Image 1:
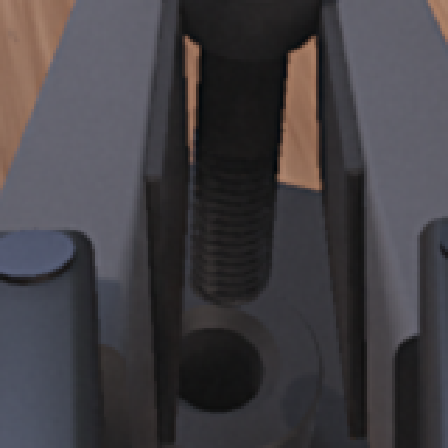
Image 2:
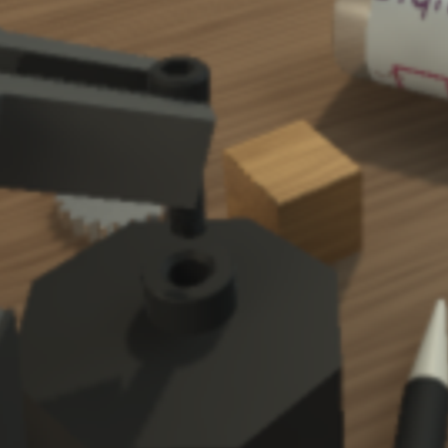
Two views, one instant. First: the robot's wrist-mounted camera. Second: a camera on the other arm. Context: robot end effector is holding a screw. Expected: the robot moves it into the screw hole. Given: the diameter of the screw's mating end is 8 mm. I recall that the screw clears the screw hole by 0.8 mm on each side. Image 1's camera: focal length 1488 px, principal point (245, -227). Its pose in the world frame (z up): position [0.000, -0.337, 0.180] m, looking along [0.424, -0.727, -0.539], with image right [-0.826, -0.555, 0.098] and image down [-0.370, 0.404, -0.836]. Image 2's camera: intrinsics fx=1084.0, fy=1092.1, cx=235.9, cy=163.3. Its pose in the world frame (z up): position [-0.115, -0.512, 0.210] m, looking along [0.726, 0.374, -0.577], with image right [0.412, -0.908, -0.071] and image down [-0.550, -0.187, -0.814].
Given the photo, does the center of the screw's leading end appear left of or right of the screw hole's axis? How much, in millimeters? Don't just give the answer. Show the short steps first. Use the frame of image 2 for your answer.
Leading end at (188, 228), screw hole at (187, 268)
Gap along the axis ≈ 10.8 mm
Pushed straight in, it lands at (193, 267)
Its miss has a component of 5.8 px right
Scale that way ≈ 4.54 px/mm
Offset = 5.8 / 4.54 = 1.3 mm
Answer: right, 1.3 mm
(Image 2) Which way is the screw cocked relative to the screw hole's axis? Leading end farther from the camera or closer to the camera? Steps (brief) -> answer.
If it were straight, the screw would be seen about 52° from end-on
It's seen about 54° from end-on
Its back end leans 54 - 52 = 2° farther from the camera, so its leading end points closer to the camera
Answer: closer
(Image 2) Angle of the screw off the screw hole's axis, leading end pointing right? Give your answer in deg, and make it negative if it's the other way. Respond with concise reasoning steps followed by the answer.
Leading end at (188, 228)
30 mm back along its center line: (180, 106)
If it were straight, that would be at (174, 110)
The difference has a component of 6.8 px right
At about 5.01 px/mm, that's 6.8 / 5.01 = 1.4 mm
Its back end leans asin(1.4 / 30) = 3° that way, so its leading end points left
Answer: -3
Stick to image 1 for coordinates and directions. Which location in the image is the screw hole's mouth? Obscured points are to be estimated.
(217, 359)
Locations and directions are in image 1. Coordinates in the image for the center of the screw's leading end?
(227, 275)
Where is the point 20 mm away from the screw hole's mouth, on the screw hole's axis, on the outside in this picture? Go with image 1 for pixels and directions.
(236, 220)
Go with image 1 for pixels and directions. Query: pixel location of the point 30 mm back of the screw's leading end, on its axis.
(246, 26)
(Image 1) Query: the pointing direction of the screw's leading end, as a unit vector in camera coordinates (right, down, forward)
[-0.06, 0.86, 0.50]
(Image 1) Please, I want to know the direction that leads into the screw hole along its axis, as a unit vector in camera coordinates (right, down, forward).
[-0.10, 0.84, 0.54]
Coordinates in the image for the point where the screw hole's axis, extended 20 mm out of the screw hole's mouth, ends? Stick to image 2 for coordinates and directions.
(178, 195)
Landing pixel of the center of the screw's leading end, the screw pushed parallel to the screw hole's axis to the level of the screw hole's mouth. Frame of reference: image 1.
(217, 347)
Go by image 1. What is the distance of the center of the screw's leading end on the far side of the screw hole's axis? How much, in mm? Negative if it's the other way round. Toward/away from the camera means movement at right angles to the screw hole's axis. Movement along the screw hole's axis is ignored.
1.3
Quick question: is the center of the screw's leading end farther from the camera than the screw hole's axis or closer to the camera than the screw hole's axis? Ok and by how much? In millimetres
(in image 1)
farther, 1.3 mm
